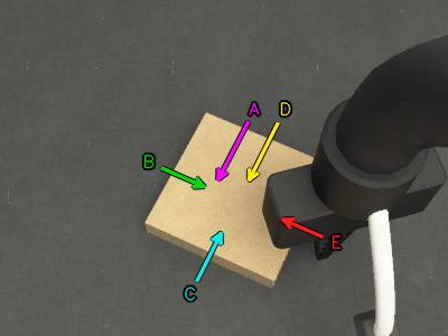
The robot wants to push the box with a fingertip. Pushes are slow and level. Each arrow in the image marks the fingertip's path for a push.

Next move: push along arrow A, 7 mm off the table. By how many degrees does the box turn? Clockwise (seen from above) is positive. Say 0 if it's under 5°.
-22
